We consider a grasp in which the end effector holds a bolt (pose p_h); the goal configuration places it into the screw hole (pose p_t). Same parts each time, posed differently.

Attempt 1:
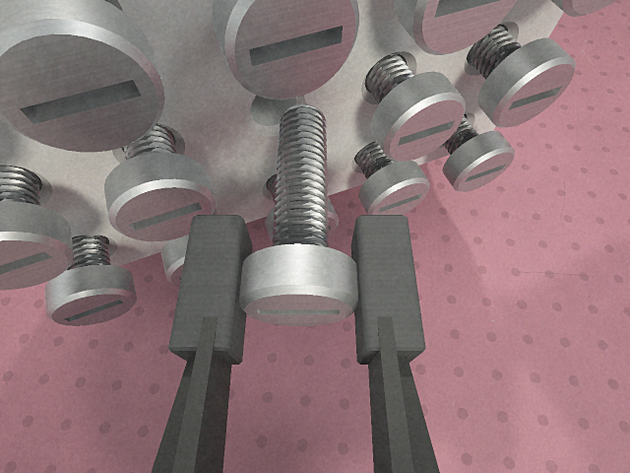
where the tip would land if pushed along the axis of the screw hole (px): [293, 101]

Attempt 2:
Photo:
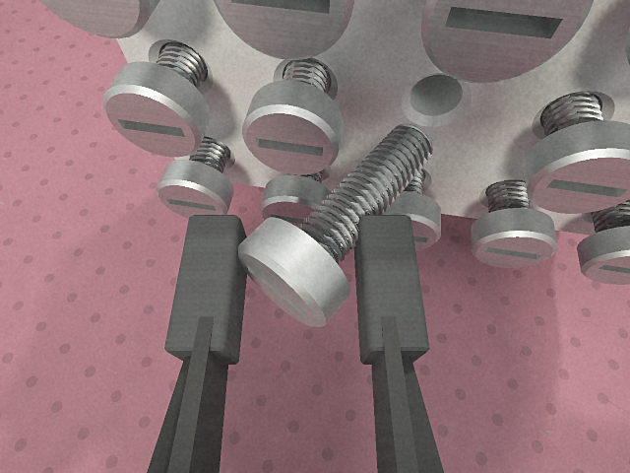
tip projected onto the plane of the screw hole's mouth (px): [414, 109]

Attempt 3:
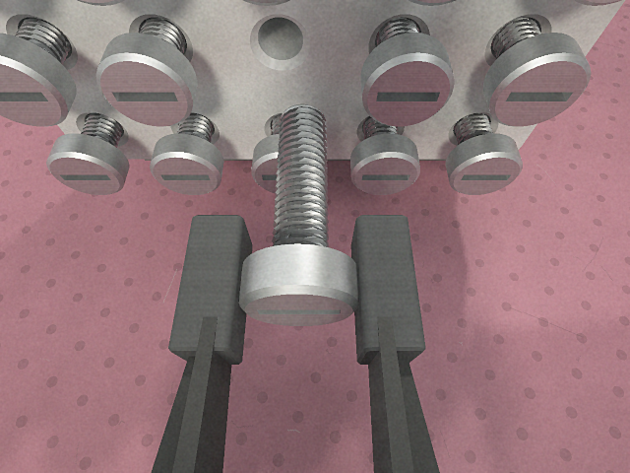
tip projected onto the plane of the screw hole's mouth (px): [304, 54]

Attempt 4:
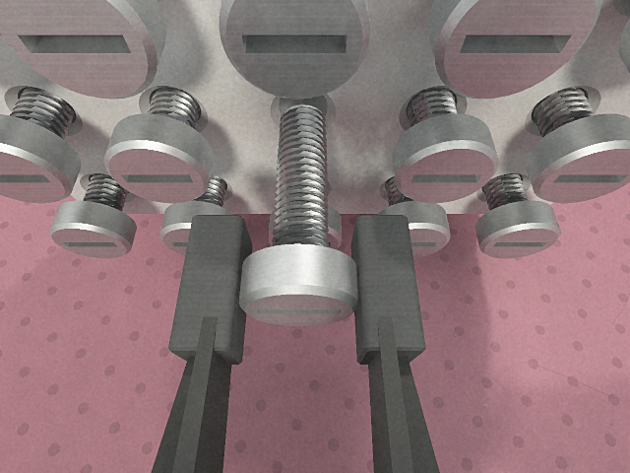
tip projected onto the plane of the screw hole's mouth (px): [303, 113]

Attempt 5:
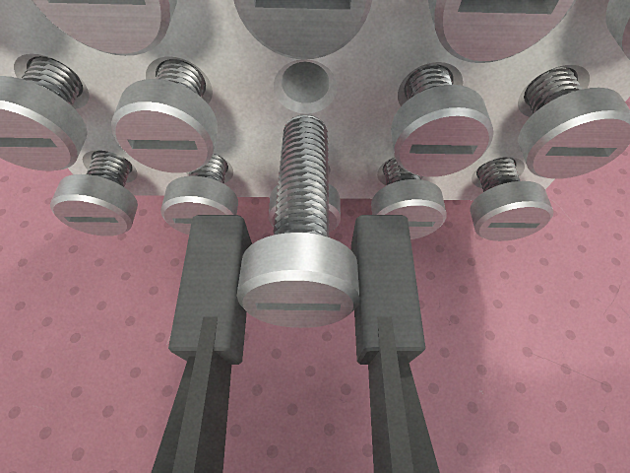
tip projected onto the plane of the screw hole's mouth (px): [306, 104]

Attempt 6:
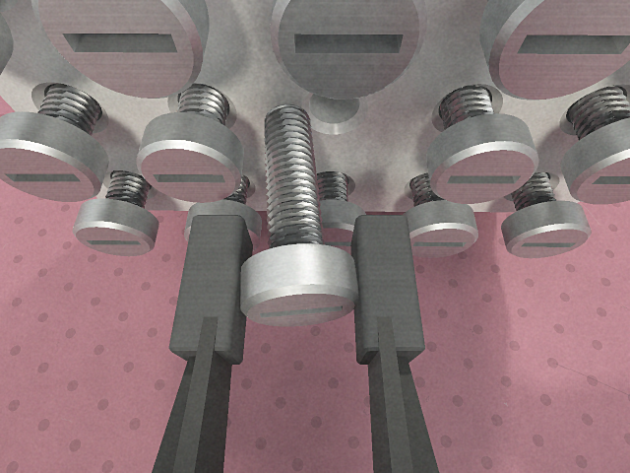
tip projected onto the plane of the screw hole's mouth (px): [287, 115]
